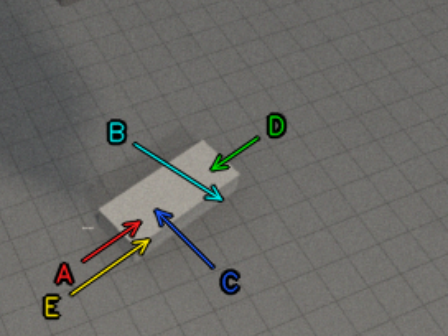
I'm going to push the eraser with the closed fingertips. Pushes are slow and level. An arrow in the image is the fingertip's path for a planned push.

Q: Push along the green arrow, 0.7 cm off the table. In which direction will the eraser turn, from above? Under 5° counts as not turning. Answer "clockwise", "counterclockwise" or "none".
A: none
